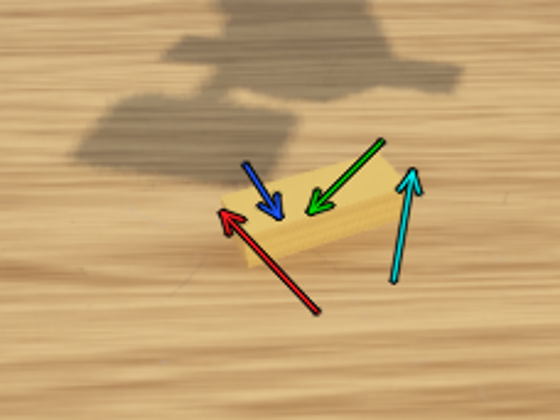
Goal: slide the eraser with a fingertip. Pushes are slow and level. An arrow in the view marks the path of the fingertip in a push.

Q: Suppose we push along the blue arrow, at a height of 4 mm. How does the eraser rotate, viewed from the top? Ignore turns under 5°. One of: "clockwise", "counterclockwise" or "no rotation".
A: counterclockwise
